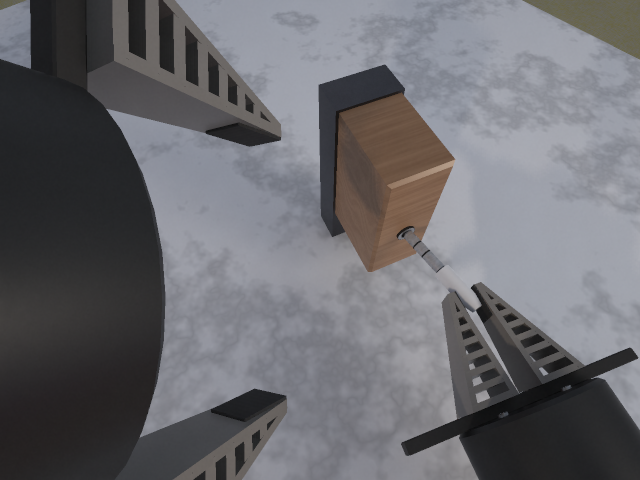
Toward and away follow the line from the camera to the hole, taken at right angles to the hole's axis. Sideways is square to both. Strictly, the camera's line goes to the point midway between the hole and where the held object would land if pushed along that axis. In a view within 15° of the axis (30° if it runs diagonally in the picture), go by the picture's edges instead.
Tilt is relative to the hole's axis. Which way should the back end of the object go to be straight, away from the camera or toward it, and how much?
Toward the camera, 4.7 degrees.
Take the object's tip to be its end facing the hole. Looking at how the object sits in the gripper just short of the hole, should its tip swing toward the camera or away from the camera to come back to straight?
Its tip should swing 4.7° away from the camera.
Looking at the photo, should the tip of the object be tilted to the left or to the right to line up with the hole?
To the right.
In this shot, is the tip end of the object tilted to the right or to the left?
It's tilted to the left.
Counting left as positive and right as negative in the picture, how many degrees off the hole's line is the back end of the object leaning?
-9.7°
